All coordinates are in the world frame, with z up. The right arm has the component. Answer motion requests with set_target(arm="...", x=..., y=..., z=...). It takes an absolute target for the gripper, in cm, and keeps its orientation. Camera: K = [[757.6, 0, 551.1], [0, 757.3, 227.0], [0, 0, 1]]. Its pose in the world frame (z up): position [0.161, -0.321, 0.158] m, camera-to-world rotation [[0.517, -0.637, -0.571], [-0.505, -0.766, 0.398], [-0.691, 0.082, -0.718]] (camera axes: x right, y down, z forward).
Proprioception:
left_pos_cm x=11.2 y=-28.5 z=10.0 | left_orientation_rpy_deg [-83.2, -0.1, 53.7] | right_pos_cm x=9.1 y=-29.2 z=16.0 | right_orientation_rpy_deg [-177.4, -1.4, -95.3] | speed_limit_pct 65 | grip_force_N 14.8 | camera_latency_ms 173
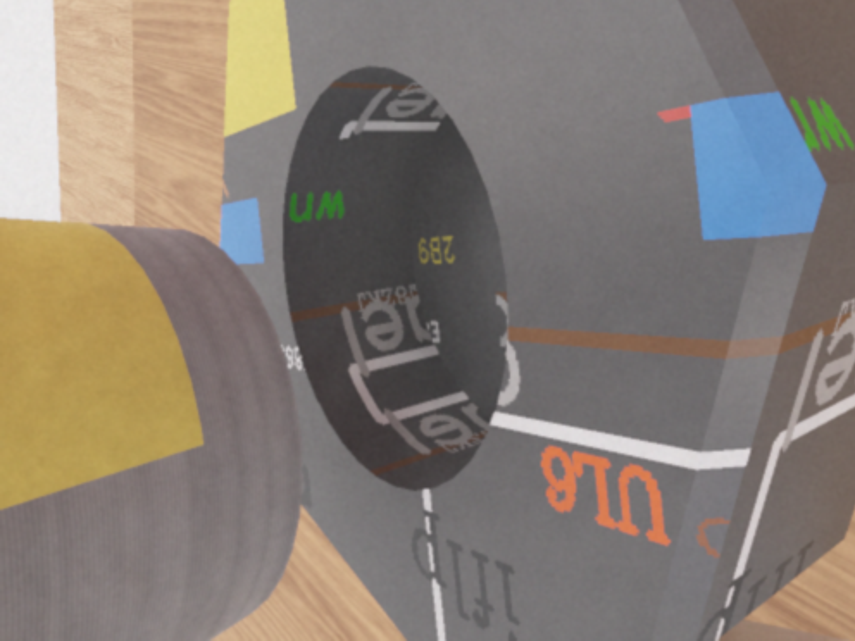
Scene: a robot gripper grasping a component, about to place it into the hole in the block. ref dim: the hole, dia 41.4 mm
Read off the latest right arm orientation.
[-177.4, -1.4, -95.3]
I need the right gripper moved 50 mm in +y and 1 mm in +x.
set_target(arm="right", x=9.2, y=-24.2, z=16.0)
